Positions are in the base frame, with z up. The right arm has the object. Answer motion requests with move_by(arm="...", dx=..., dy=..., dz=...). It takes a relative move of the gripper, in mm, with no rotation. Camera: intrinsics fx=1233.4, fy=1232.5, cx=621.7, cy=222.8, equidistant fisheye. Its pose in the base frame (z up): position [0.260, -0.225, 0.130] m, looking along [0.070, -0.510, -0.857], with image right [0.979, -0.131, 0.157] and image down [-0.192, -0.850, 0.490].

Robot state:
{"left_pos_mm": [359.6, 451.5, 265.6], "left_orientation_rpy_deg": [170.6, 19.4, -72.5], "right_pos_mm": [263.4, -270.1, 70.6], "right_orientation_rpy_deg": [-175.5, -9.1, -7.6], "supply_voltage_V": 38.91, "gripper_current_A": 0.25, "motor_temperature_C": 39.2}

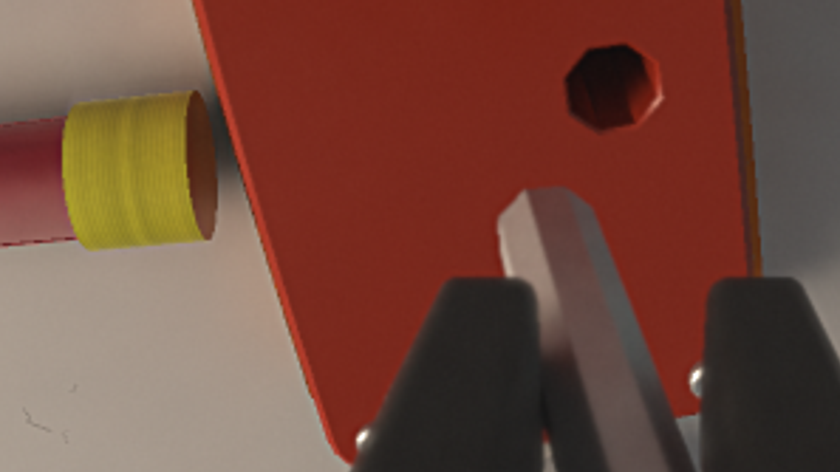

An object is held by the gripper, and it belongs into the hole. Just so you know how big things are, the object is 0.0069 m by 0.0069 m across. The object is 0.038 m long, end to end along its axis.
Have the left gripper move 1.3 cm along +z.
move_by(arm="left", dx=0.0, dy=0.0, dz=13.0)
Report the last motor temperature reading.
39.2 C
